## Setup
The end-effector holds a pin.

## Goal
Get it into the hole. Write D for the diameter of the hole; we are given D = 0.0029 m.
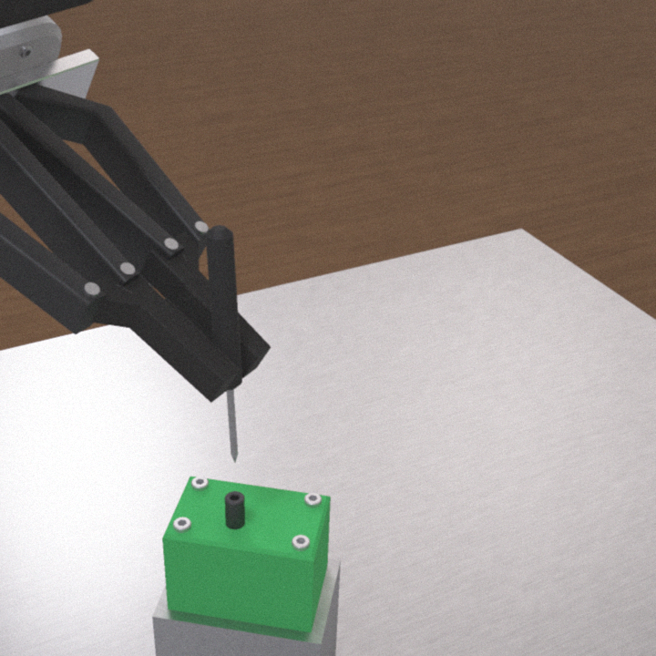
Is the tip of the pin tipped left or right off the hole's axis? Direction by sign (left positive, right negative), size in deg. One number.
-2
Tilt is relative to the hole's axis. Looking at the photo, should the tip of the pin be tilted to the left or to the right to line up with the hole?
To the left.
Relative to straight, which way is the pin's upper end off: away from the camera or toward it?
Its upper end is off away from the camera.
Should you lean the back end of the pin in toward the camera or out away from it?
toward
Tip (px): (235, 462)
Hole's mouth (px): (234, 497)
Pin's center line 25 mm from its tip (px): (230, 398)
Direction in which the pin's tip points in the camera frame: [0.01, 0.88, 0.48]
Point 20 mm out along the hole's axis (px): (233, 451)
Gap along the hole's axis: 16 mm
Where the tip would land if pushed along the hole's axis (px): (235, 498)
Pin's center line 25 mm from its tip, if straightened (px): (233, 401)
